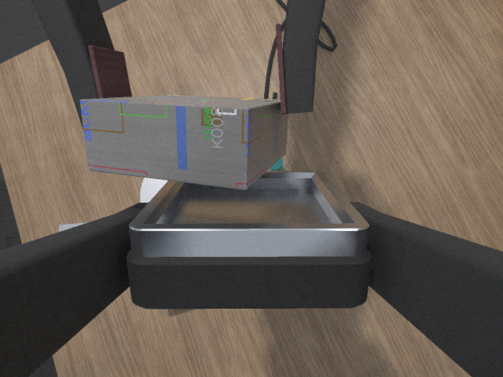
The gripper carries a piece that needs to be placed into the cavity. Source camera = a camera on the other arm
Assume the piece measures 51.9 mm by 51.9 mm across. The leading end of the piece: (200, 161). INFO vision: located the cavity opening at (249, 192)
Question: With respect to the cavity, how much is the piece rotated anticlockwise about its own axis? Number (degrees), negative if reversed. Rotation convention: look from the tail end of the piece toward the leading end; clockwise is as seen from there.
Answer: -18
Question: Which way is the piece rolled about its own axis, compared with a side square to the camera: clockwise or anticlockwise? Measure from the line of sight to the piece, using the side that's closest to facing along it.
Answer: clockwise
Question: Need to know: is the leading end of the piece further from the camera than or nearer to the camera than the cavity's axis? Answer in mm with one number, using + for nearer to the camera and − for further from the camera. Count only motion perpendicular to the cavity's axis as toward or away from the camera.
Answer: -7.7
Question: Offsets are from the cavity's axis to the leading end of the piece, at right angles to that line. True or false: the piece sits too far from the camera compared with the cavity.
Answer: True
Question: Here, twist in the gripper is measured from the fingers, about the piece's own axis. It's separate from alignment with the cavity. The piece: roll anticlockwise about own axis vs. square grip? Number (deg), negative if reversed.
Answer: -12
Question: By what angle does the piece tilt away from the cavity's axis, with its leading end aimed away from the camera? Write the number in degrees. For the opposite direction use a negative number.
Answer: +1
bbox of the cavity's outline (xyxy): [152, 173, 345, 220]
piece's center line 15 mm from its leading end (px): (200, 119)
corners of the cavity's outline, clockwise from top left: (187, 173), (311, 173), (345, 220), (152, 220)
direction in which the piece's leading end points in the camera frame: [-0.03, 0.95, 0.31]
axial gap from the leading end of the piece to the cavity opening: 9.7 mm
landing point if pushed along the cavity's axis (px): (201, 187)
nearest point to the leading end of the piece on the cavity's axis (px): (249, 165)
